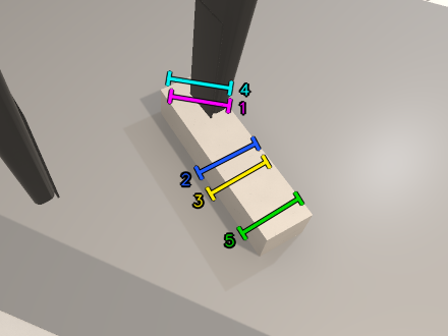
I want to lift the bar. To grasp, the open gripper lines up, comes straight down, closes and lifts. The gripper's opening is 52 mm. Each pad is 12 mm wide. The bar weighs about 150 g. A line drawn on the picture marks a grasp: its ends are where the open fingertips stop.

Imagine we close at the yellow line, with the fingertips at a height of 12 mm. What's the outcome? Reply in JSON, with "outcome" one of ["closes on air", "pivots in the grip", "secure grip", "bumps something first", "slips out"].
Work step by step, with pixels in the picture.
Open fingertips: (210, 193) and (266, 161)
Way in: clear.
The fingers overlap it by 19 mm from their tips.
Width at the pads: 38 mm
Once gripped, the pads press on it head-on.
Weight: about 150 g
Center of mass: (229, 158), 16 mm horizontally from the middle of where it's gripped
The pads can hold that.
Answer: {"outcome": "secure grip"}
